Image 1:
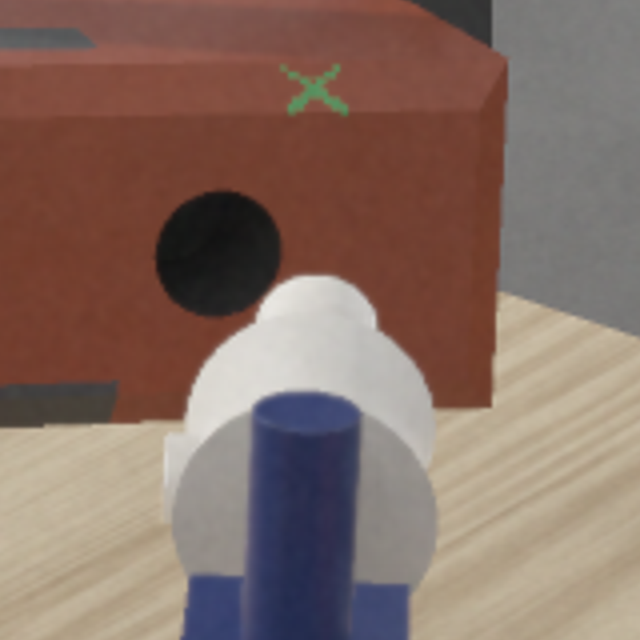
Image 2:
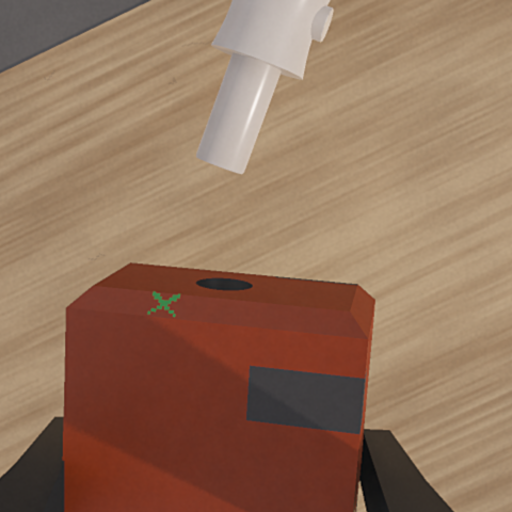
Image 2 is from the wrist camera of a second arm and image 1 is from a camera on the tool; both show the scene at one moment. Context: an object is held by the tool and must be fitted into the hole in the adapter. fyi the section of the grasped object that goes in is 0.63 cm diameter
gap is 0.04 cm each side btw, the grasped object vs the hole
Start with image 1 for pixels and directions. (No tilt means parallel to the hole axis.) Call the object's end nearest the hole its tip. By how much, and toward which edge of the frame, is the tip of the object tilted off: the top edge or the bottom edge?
5° toward the top edge
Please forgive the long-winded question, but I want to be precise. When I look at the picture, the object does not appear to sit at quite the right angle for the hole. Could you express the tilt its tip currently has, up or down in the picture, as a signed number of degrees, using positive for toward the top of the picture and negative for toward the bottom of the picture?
+5°
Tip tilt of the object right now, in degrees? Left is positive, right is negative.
-16°
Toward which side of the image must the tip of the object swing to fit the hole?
Left
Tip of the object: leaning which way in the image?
Right
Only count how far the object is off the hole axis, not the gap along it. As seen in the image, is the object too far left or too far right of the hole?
Too far right
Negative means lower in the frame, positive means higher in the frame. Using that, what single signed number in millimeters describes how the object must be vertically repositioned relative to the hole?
+0.6 mm
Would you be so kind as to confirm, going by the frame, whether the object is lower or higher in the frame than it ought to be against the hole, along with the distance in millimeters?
Lower, 0.6 mm
